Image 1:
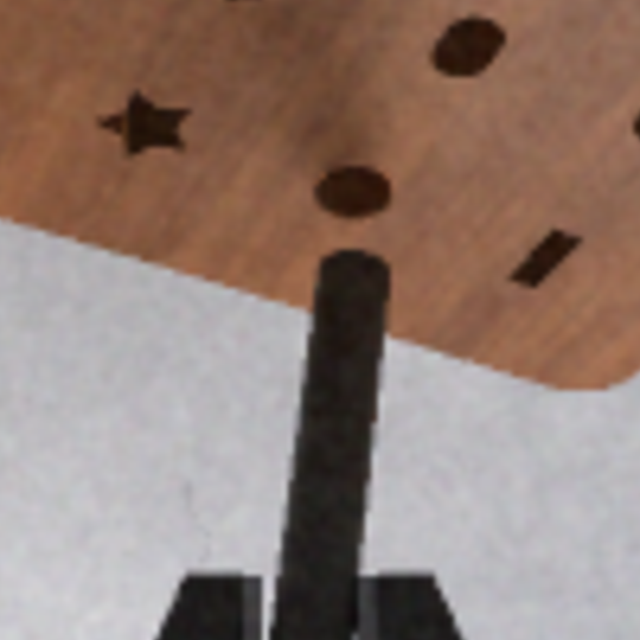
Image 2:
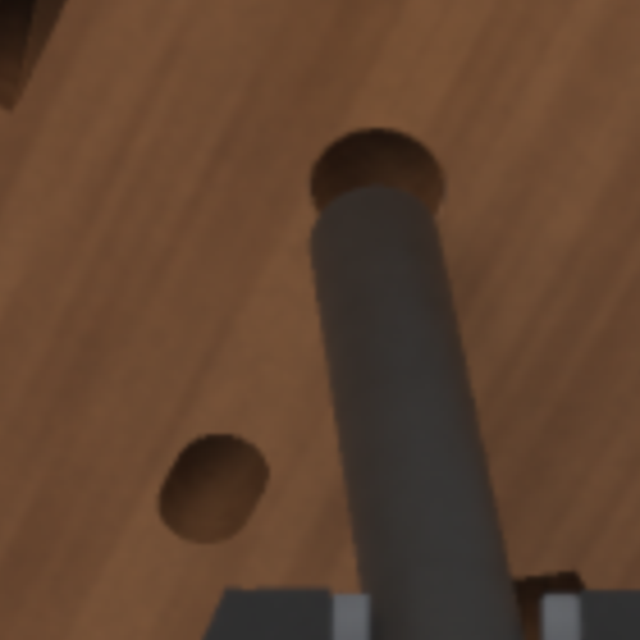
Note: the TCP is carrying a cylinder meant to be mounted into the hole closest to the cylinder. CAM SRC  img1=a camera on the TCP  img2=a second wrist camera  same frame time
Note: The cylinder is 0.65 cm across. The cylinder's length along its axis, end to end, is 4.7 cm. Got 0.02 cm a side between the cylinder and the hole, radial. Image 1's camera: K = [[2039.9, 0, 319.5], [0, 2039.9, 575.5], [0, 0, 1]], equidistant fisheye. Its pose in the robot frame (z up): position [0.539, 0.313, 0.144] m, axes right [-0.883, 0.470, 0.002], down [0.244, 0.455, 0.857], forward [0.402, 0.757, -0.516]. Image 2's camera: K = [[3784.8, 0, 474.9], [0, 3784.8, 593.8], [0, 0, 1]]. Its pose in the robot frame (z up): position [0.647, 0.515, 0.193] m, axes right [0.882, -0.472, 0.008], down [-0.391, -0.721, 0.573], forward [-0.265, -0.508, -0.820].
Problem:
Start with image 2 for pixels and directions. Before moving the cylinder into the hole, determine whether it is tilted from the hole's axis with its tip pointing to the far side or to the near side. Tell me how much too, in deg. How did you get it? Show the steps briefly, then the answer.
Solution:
If it were straight, the cylinder would be seen about 30° from end-on
It's seen about 30° from end-on
Its back end leans 30 - 30 = 0°
=> 0°

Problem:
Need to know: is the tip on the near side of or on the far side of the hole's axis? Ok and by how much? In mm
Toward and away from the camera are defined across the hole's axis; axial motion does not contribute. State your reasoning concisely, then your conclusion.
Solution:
Image 2: tip at (374, 244), hole at (377, 189)
Image 1: tip at (354, 273), hole at (353, 193)
Let g be the gap along the axis, d the offset away from image 2's camera, and s the offset to the right in image 2
s ≈ 0.0 mm
In image 2 it looks 2.6 mm out along the axis: 0.48 g + 0.88 d = 2.6
In image 1 it looks 6.9 mm out along the axis: 0.75 g - 0.66 d - 0.04 s = 6.9
Solving: g = 8.0 mm, d = -1.4 mm
=> near side, 1.4 mm

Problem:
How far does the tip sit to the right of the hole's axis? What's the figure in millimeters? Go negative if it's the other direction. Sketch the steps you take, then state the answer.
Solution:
Tip at (374, 244), hole at (377, 189)
Gap along the axis ≈ 8.0 mm
Pushed straight in, it lands at (376, 165)
Its miss has a component of 1.0 px left
Scale that way ≈ 19.7 px/mm
Offset = 1.0 / 19.7 = 0.1 mm
=> -0.1

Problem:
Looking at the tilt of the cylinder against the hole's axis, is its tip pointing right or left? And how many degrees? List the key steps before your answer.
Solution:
Tip at (374, 244)
30 mm back along its center line: (437, 592)
If it were straight, that would be at (364, 595)
The difference has a component of 72.8 px right
At about 23.55 px/mm, that's 72.8 / 23.55 = 3.1 mm
Its back end leans asin(3.1 / 30) = 6° that way, so its tip points left
=> left, 6°
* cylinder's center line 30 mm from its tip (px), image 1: (319, 567)
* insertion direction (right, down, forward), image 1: [0.00, -0.86, 0.52]
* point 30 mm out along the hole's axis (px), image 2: (367, 517)
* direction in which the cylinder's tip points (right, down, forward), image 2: [-0.11, -0.57, 0.82]
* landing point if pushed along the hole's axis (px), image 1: (353, 204)
